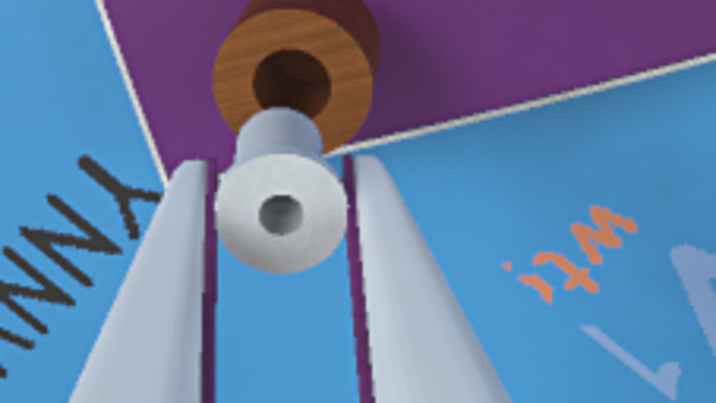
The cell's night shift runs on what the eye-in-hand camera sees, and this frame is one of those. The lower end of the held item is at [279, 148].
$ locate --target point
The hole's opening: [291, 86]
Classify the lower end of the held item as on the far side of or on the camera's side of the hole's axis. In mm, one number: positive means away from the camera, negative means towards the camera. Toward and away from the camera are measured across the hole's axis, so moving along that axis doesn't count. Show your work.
Tip at [279, 148], hole at [291, 86]
Gap along the axis ≈ 17.7 mm
Pushed straight in, it lands at [300, 90]
Its miss has a component of 1.3 px away from the camera
Scale that way ≈ 7.21 px/mm
Offset = 1.3 / 7.21 = 0.2 mm
Final answer: 0.2
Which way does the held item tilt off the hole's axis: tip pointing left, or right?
left
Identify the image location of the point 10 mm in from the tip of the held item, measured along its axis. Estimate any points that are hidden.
[280, 184]
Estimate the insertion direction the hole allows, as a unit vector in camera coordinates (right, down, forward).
[0.11, -0.26, 0.96]
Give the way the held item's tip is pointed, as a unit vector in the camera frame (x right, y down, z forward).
[-0.06, -0.21, 0.98]
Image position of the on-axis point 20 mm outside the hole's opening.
[266, 151]
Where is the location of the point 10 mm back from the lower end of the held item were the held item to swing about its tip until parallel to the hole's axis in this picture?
[264, 188]
